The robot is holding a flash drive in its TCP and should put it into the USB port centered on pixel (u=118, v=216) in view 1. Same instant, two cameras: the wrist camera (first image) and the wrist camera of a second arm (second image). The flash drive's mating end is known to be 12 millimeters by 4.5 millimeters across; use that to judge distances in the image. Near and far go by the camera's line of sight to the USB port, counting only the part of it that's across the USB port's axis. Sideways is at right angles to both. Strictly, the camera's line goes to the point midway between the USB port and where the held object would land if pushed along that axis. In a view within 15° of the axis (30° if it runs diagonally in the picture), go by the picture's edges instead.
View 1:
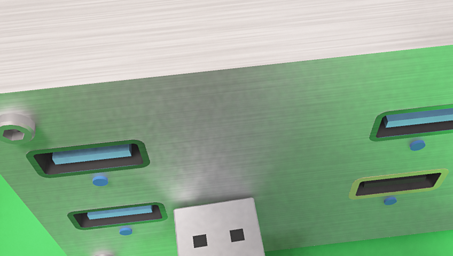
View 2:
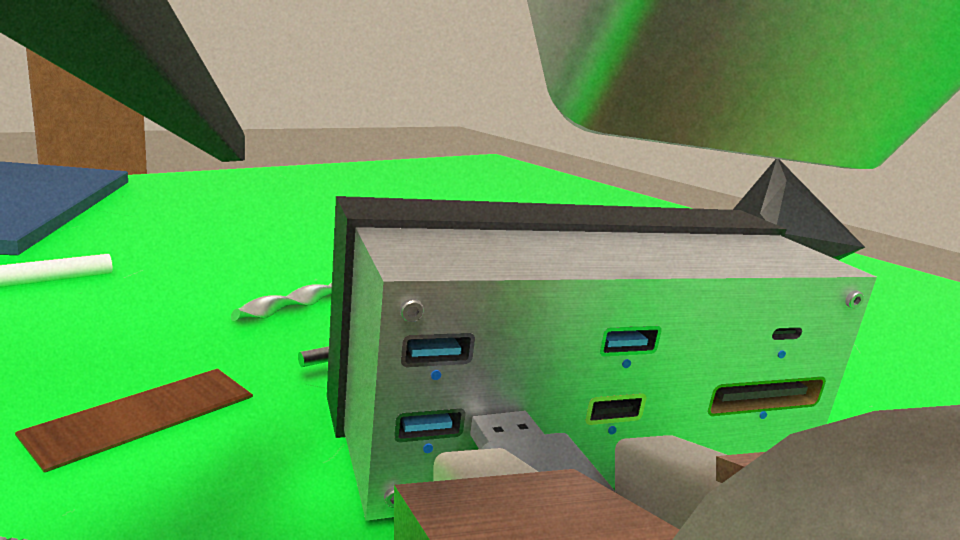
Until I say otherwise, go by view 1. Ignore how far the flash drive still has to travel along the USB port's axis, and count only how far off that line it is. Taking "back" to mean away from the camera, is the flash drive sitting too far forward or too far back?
too far forward

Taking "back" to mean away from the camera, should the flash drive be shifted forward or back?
back

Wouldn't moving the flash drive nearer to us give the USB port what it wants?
No

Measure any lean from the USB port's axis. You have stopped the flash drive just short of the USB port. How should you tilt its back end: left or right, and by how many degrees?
Left, 2°

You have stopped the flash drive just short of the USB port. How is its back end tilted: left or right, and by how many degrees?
Right, 2°

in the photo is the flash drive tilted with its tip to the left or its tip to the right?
left

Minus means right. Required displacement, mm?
14.3 mm

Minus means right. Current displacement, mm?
-14.3 mm

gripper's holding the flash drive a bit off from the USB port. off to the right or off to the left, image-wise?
to the right
